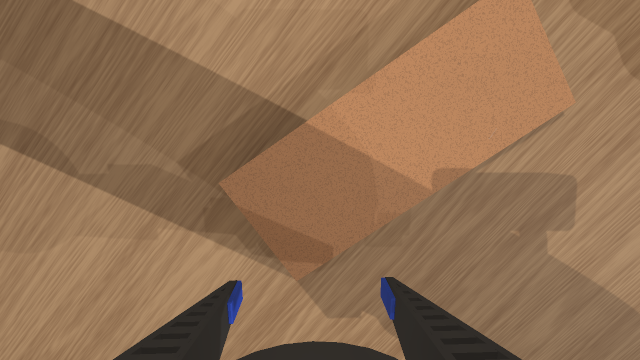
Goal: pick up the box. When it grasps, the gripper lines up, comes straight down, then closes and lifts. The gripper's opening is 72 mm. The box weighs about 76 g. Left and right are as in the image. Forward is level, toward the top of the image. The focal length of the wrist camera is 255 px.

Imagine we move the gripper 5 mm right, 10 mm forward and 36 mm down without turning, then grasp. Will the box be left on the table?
Yes
